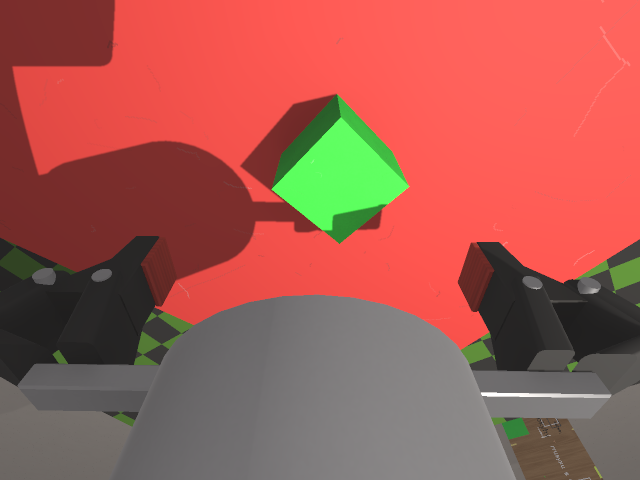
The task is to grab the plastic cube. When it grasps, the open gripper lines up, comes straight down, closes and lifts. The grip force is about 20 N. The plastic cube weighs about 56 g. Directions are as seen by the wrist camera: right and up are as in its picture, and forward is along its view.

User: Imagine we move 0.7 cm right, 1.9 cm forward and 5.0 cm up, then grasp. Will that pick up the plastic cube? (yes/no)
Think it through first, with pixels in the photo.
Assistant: Open fingertips: (212, 127) and (461, 131)
Their height above the table: 3.2 cm
Way in: clear.
The fingers overlap it by 0.7 cm from their tips.
They meet a corner or a slope.
That's too steep for friction to hold.
Answer: no

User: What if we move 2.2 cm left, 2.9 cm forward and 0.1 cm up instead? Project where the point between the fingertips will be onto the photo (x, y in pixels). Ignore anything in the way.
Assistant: (265, 253)

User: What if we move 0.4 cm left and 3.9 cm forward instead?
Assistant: (308, 254)

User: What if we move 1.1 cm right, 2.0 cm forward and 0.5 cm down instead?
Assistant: (345, 269)

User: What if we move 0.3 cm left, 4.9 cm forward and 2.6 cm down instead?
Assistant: (312, 307)

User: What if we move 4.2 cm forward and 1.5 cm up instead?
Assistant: (318, 221)

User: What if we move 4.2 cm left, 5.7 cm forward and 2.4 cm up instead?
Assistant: (234, 204)

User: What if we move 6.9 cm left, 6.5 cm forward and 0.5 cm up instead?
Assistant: (187, 243)
